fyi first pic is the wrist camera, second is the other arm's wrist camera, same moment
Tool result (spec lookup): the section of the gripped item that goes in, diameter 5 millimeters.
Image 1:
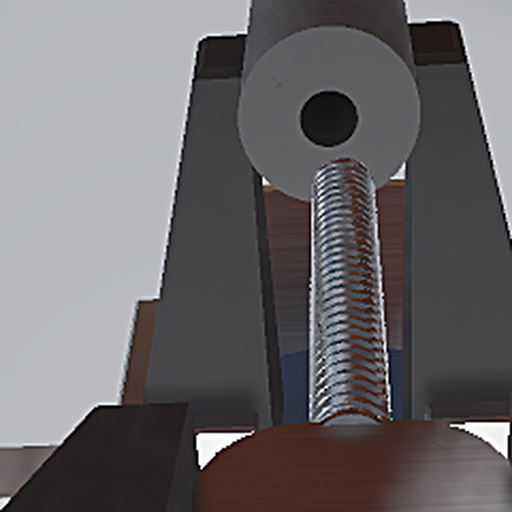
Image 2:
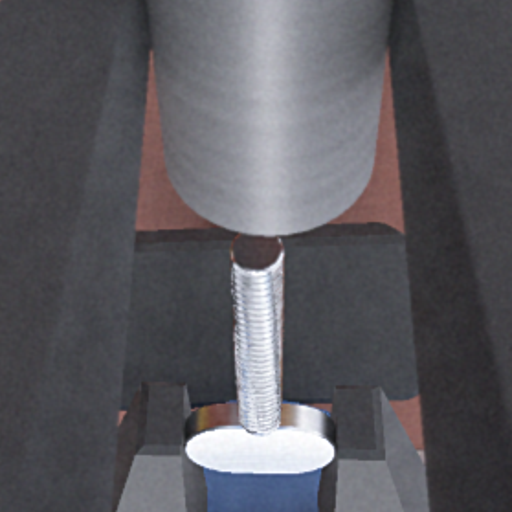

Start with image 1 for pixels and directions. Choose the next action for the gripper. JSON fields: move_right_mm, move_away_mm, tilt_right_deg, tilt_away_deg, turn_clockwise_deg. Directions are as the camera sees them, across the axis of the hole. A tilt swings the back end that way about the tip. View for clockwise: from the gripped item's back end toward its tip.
{"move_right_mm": -1.0, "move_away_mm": 1.2, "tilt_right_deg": 0, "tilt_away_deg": 0, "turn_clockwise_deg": 0}
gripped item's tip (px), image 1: [342, 185]
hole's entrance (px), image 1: [328, 119]
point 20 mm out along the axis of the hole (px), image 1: [330, 226]
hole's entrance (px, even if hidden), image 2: [268, 148]
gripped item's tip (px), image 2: [256, 249]
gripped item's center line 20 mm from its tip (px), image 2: [258, 358]
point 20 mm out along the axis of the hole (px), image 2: [268, 287]
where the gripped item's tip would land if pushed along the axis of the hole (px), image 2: [255, 136]
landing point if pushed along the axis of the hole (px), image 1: [340, 105]
